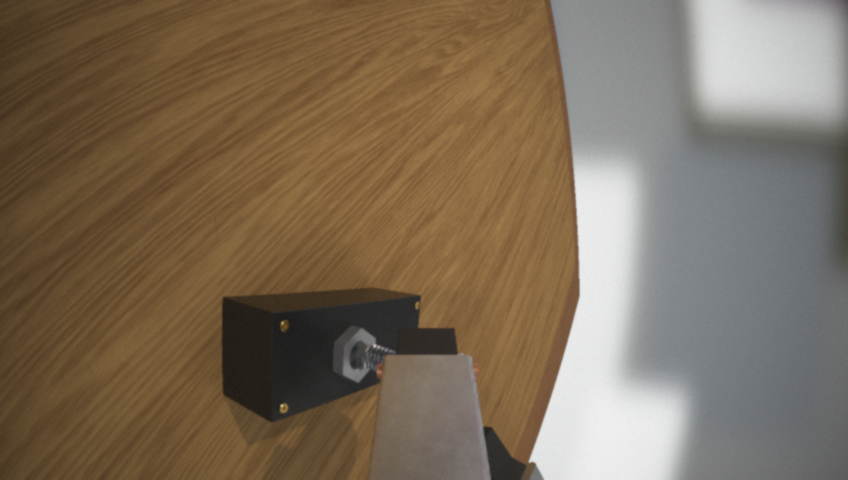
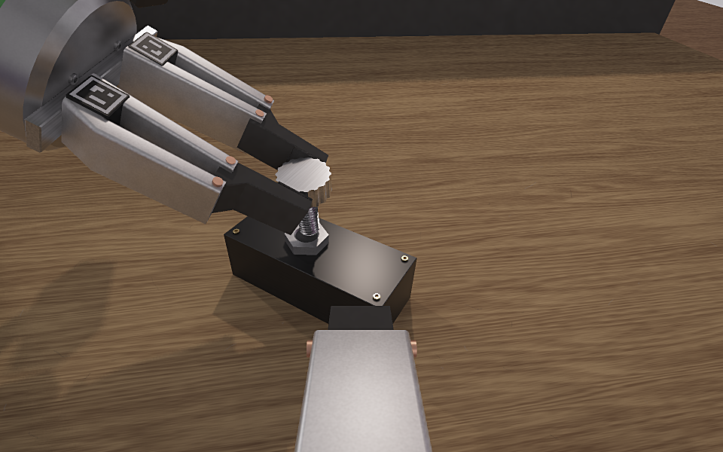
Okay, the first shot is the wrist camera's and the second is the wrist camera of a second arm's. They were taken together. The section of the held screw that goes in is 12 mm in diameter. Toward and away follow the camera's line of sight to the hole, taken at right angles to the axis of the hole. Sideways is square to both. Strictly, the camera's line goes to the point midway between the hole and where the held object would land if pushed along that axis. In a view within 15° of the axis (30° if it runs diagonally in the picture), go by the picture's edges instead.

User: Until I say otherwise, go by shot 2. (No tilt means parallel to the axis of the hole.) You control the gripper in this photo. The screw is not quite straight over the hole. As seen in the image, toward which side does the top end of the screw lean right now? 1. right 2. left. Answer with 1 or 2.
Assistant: 2

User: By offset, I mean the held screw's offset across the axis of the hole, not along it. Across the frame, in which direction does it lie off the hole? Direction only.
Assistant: right

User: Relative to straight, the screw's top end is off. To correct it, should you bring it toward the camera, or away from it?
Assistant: away

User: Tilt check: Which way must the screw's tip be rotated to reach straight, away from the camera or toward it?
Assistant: The tip must be rotated 6° toward the camera.
